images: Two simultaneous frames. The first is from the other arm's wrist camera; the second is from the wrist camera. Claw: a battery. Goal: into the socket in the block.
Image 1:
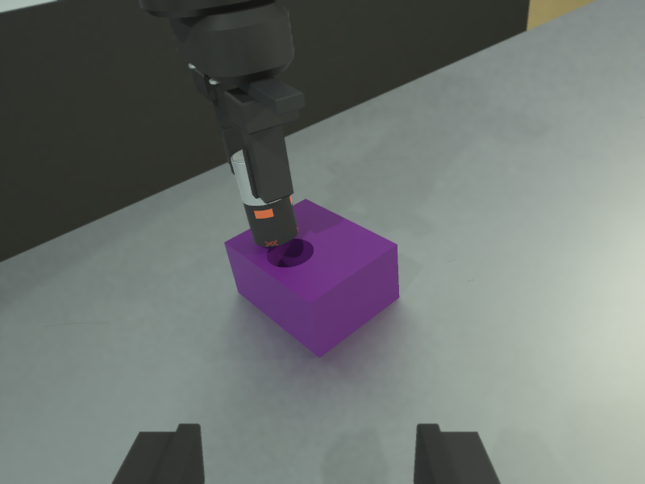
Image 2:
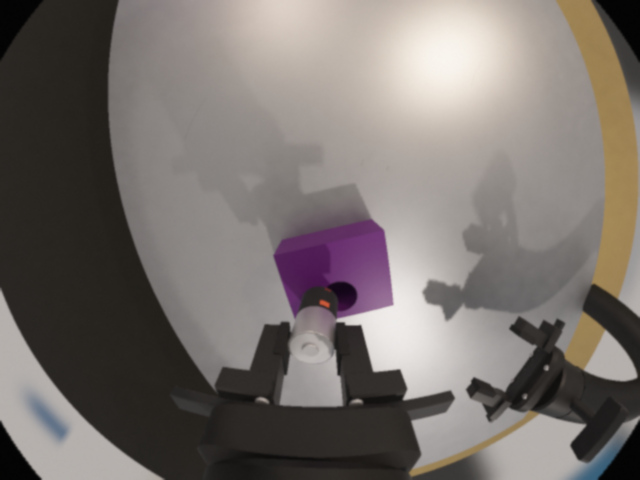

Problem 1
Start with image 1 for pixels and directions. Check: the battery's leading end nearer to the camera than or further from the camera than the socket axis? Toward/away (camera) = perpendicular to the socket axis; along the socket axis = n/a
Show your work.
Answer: Image 1: leading end at [276, 235], socket at [290, 252]
Image 2: leading end at [319, 301], socket at [339, 297]
Let g be the gap along the axis, d the offset away from image 1's camera, and s the offset to the right in image 1
s ≈ -5.7 mm
In image 1 it looks 11.2 mm out along the axis: 0.81 g + 0.58 d + 0.01 s = 11.2
In image 2 it looks -14.9 mm across the axis (right is positive): -0.89 d + 0.46 s = -14.9
Solving: g = 4.0 mm, d = 13.8 mm
So: further
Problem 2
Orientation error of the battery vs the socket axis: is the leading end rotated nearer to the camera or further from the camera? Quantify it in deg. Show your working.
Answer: Leading end at [276, 235]
10 mm back along its center line: [272, 219]
If it were straight, that would be at [273, 220]
The difference has a component of 0.9 px further from the camera
At about 0.94 px/mm, that's 0.9 / 0.94 = 1.0 mm
Its back end leans asin(1.0 / 10) = 6° that way, so its leading end points nearer to the camera
So: nearer, 6 deg
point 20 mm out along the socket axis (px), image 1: [284, 222]
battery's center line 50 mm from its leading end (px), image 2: [310, 349]
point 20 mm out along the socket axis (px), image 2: [342, 312]
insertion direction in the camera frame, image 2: [0.00, -0.29, 0.96]
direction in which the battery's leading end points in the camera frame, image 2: [0.10, -0.30, 0.95]
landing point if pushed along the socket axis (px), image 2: [319, 298]
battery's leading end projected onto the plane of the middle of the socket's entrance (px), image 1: [277, 240]
